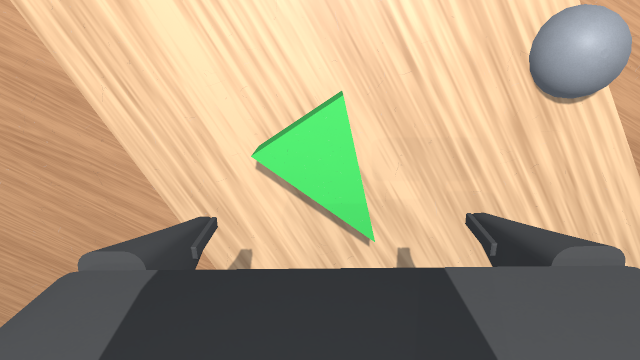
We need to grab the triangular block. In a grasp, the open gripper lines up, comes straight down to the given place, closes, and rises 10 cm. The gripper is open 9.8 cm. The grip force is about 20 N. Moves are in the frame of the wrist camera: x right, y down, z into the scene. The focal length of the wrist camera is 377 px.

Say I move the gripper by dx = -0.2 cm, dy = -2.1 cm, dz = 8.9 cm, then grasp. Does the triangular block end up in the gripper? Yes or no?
No

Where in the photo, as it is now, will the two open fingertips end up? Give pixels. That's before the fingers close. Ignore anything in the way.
[252, 173] and [407, 170]
